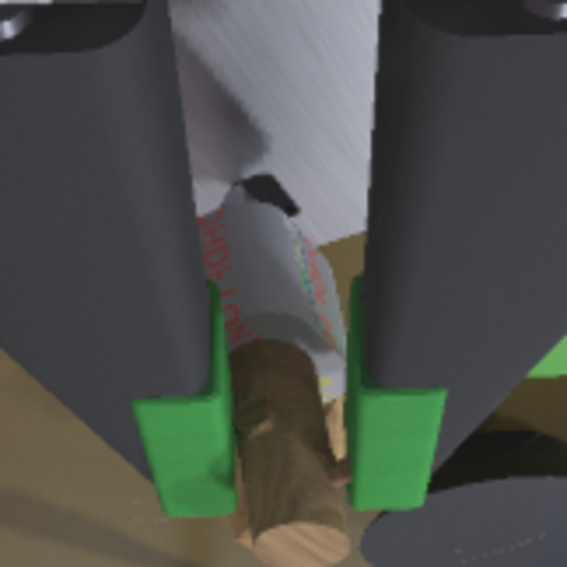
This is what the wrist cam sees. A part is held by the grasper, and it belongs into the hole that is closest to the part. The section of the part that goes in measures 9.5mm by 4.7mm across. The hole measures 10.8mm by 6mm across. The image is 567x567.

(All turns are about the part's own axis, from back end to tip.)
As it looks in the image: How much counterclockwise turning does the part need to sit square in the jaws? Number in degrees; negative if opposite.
-27
